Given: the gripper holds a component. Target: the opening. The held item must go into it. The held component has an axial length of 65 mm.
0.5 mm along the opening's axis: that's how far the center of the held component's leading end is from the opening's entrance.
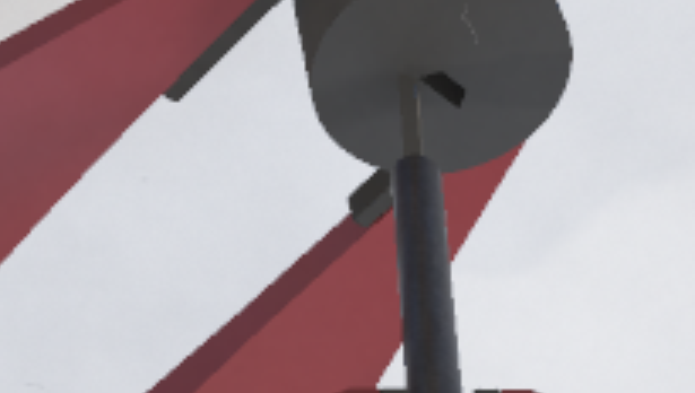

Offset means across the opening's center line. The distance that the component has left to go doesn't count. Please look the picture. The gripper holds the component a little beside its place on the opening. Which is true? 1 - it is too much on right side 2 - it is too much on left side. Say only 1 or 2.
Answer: 2
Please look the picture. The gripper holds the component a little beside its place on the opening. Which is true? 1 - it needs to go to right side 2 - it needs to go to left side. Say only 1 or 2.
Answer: 1
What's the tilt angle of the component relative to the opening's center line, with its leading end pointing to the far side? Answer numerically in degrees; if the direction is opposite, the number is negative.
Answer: -5
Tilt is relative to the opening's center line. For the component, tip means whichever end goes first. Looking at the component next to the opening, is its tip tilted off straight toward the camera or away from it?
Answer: Its tip is tilted off toward the camera.
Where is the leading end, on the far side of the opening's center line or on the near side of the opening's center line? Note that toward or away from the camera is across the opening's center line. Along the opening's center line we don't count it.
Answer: Near side
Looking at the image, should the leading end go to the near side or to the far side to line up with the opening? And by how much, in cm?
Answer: 0.14 cm to the far side
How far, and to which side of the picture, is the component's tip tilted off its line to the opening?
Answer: 8° to the right
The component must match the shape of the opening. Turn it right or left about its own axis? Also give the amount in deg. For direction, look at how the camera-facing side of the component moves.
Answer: 33 deg left
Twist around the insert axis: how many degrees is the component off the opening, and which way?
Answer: 33°, clockwise
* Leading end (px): (409, 89)
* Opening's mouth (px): (446, 87)
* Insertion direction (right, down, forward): [-0.19, -0.70, 0.69]
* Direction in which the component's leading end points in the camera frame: [-0.08, -0.78, 0.61]
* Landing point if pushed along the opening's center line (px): (408, 85)
